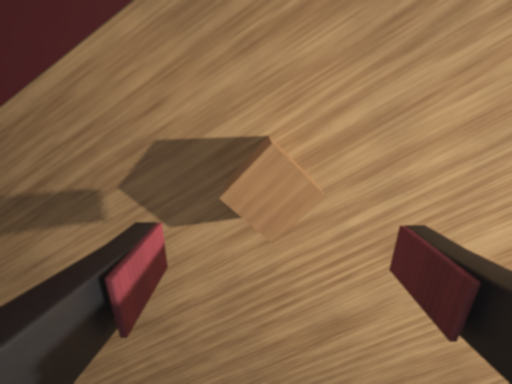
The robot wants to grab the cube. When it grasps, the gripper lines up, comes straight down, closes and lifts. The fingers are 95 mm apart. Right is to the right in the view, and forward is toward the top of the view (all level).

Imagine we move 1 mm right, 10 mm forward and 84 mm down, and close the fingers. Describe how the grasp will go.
It's held firmly, and lifts cleanly.
